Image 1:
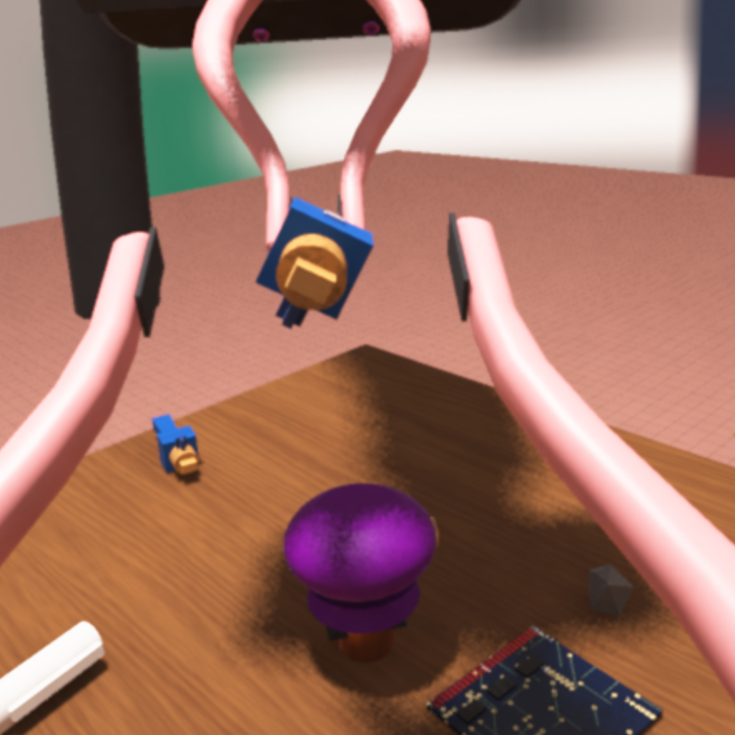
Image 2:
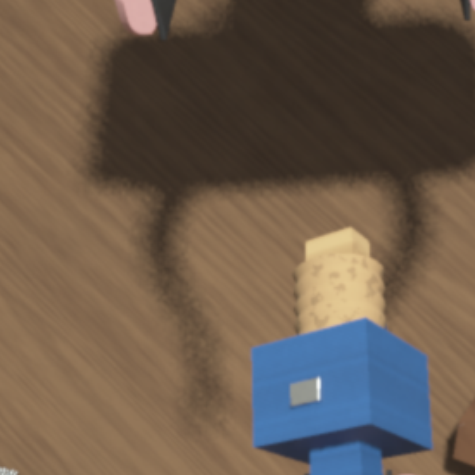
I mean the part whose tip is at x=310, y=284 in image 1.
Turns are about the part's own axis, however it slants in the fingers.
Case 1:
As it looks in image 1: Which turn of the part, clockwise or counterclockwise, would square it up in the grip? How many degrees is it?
Counterclockwise, 29.3°
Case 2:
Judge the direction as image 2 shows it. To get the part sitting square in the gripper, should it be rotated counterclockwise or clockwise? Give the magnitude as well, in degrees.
Clockwise, 29.3°
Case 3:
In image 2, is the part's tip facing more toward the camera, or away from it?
Away
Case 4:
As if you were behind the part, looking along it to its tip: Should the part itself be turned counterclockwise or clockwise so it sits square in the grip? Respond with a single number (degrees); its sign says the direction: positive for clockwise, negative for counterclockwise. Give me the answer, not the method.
29.3
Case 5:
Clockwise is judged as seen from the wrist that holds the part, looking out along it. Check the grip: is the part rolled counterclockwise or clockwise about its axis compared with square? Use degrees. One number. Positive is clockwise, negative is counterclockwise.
-29.3
